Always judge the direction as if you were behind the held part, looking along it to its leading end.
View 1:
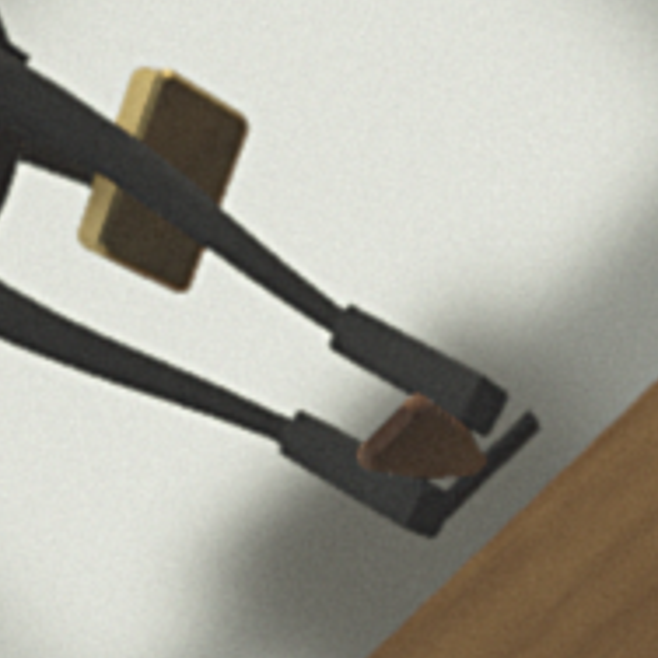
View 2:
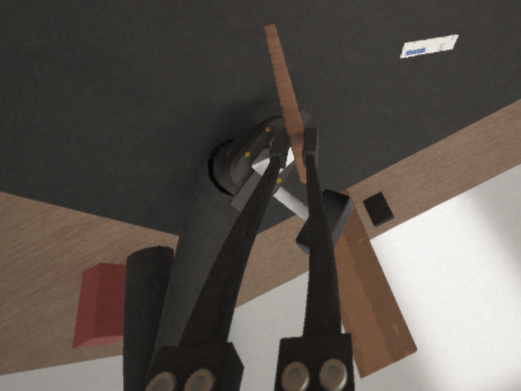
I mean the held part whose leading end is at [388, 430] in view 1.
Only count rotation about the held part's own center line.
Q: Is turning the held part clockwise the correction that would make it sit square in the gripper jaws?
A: yes
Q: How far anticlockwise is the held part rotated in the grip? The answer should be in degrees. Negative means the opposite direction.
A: 18
